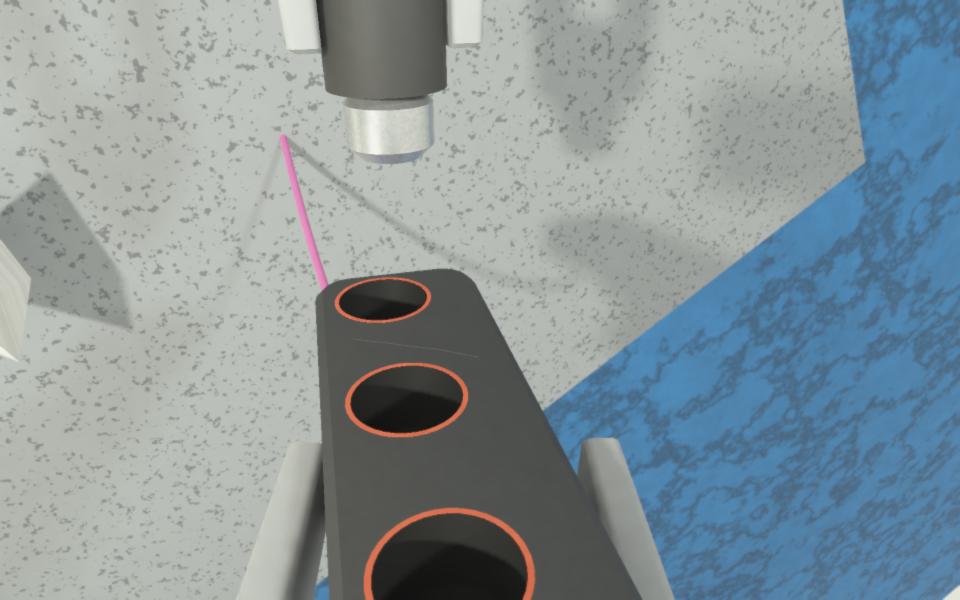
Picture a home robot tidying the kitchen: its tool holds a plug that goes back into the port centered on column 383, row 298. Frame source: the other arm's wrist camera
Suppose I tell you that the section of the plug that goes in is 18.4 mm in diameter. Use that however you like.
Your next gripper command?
Move the plug 4.2 mm left and 12.0 mm closer to the camera. Then slide it straight in.
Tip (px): (391, 155)
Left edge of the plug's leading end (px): (361, 156)
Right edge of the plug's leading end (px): (422, 153)
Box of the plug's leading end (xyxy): [361, 147, 422, 164]
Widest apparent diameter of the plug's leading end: 61 px
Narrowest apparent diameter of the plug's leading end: 17 px
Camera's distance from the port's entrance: 14.2 cm
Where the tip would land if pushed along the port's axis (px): (400, 273)
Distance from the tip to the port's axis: 12.7 mm
